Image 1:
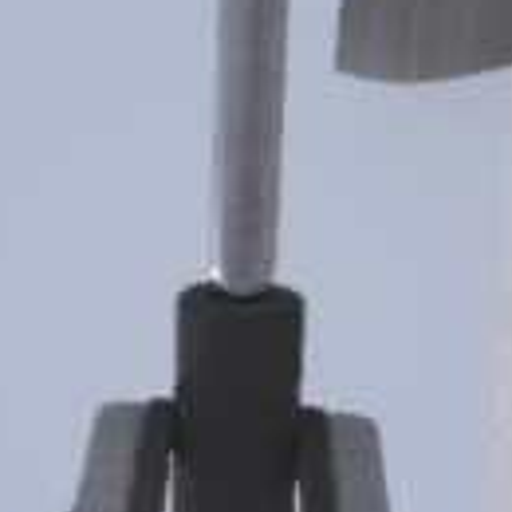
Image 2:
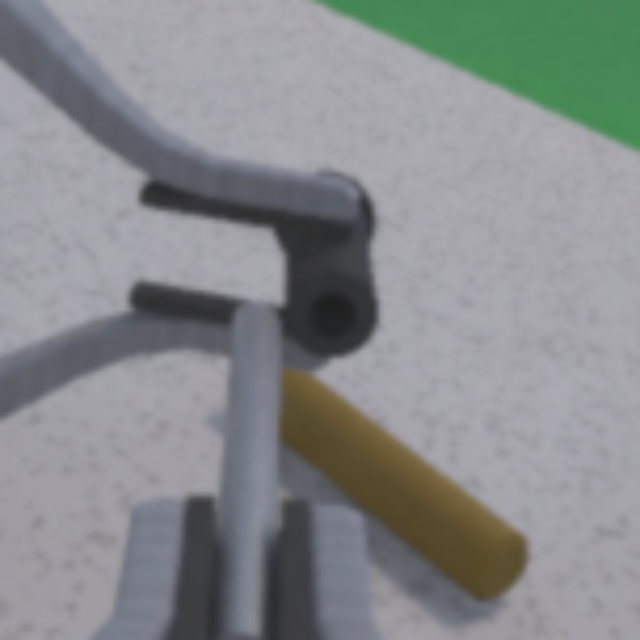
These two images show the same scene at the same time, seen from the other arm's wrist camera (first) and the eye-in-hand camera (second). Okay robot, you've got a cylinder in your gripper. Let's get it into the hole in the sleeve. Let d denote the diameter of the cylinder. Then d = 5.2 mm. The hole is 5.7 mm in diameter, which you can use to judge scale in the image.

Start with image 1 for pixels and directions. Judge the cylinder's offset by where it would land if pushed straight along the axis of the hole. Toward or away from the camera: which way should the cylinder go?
Away from the camera
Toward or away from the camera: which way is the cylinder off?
Toward the camera
